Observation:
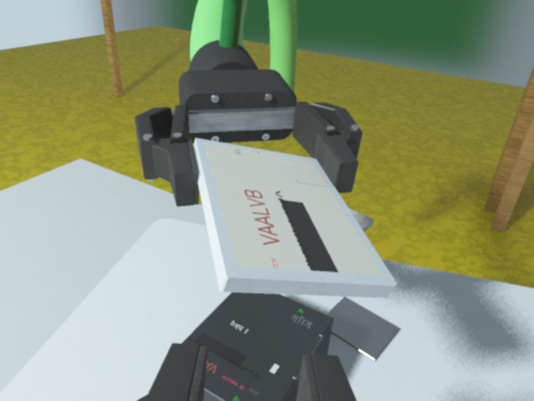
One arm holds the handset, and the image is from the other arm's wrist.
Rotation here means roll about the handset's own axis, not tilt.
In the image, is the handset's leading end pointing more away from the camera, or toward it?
Toward
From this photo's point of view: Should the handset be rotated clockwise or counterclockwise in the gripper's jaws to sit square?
Counterclockwise
